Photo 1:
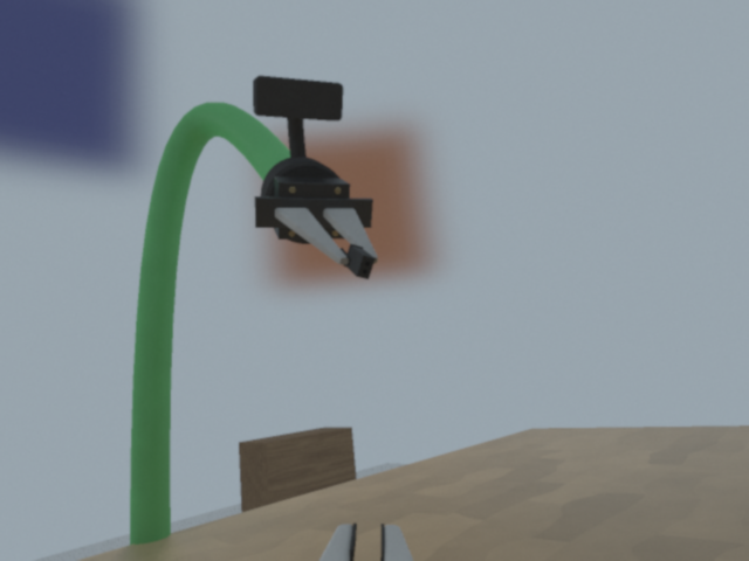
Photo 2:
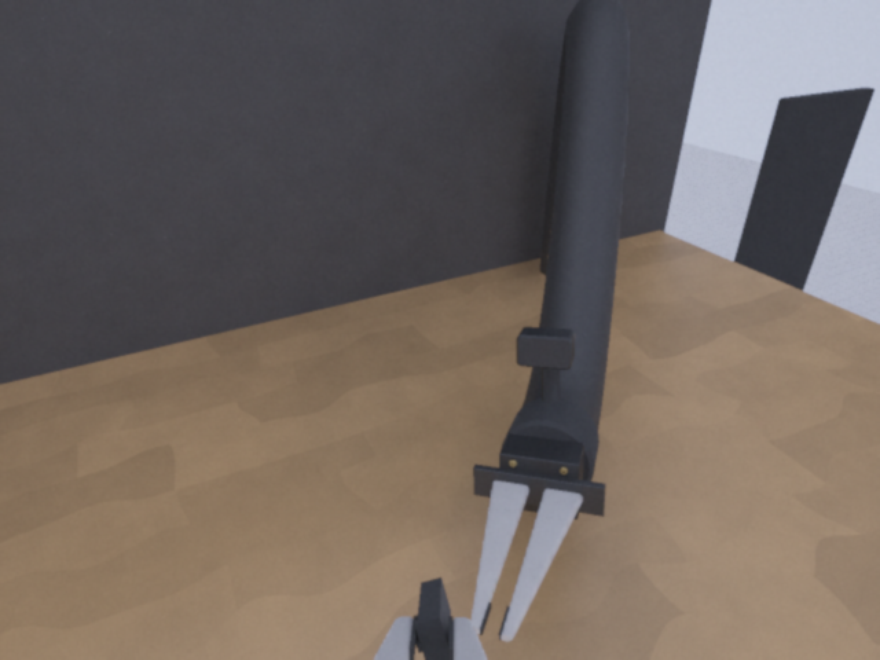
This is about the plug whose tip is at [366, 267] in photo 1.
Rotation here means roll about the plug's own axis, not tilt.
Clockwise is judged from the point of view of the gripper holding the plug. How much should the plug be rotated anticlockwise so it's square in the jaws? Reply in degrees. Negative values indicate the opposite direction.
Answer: -16
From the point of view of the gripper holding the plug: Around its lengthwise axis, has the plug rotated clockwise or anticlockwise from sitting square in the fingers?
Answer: anticlockwise
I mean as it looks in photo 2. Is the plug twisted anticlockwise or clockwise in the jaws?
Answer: anticlockwise
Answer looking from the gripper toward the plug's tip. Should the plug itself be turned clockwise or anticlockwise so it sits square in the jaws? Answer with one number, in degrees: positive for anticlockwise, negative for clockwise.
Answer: -16
